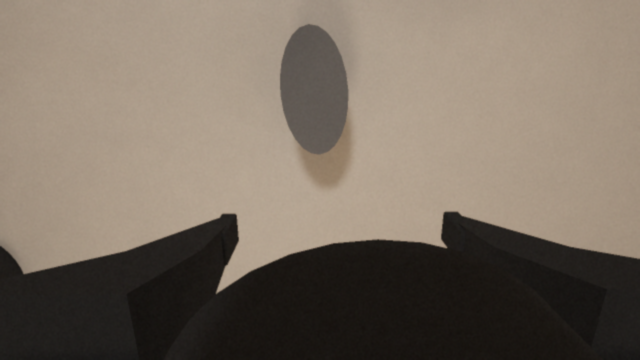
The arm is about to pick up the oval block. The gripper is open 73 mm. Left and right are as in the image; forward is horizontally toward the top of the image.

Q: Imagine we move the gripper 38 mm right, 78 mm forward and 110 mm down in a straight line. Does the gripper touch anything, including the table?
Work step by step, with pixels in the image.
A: Path of the gripper's tip: (340, 226) to (394, 28)
Height above the table: 137 mm to 27 mm
After 122 mm, a finger hits the oval block at (324, 35).
Answer: Yes.
